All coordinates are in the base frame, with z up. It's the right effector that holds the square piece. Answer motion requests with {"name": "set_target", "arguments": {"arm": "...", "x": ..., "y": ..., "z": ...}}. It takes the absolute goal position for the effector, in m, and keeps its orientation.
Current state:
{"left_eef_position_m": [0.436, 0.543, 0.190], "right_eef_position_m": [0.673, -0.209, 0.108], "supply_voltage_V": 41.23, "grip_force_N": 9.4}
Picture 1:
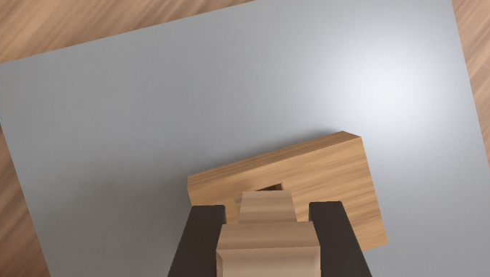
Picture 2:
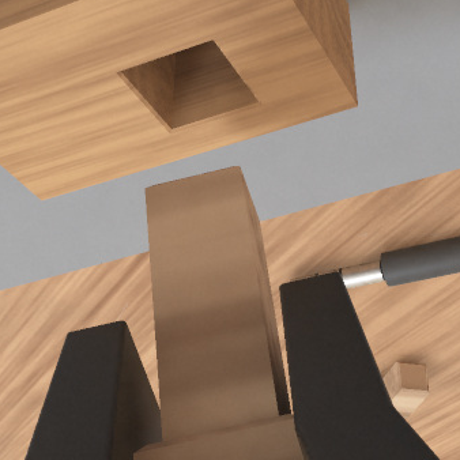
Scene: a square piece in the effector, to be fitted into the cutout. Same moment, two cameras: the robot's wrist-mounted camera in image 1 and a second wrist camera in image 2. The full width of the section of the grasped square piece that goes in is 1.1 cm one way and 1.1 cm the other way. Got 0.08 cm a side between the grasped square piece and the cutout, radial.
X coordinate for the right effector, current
0.673 m
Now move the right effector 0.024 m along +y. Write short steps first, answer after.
Now at [0.673, -0.209, 0.108]
Move by [0.000, 0.024, 0.000]
x: 0.673 + 0.000 = 0.673
y: -0.209 + 0.024 = -0.185
z: 0.108 + 0.000 = 0.108
So: {"name": "set_target", "arguments": {"arm": "right", "x": 0.673, "y": -0.185, "z": 0.108}}
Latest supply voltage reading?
41.23 V
